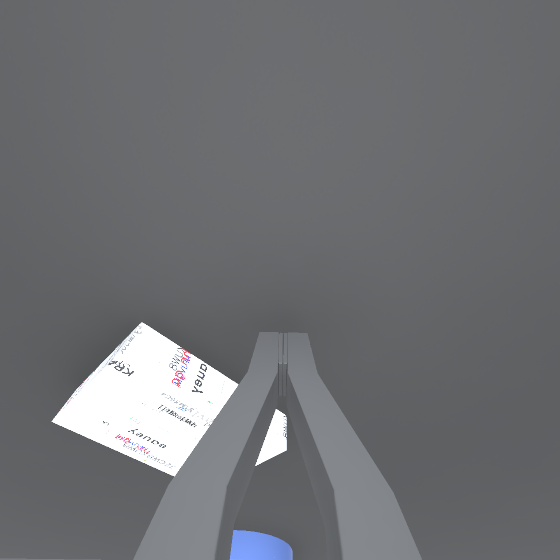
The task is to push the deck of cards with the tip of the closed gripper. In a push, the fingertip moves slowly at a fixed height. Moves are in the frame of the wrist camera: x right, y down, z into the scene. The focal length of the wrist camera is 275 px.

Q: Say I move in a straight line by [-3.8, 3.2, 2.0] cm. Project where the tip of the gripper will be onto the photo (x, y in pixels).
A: [197, 408]

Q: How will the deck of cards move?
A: It slides along with almost no turn.

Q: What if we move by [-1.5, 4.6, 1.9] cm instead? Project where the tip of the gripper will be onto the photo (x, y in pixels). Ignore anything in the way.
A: [248, 442]

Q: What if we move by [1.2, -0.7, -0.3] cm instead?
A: [316, 330]
